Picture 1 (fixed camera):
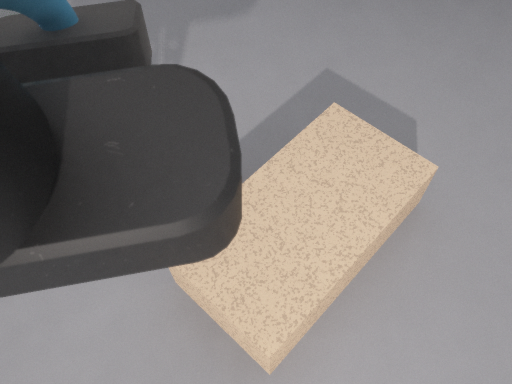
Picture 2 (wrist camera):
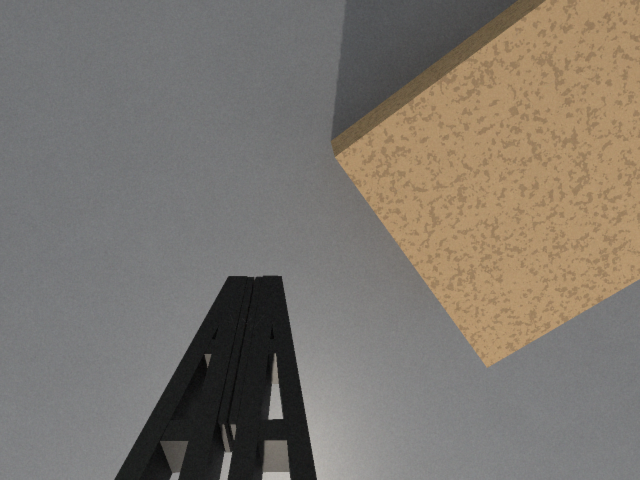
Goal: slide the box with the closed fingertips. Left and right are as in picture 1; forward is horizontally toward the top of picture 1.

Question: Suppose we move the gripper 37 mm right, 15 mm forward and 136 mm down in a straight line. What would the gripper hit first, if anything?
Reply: The box
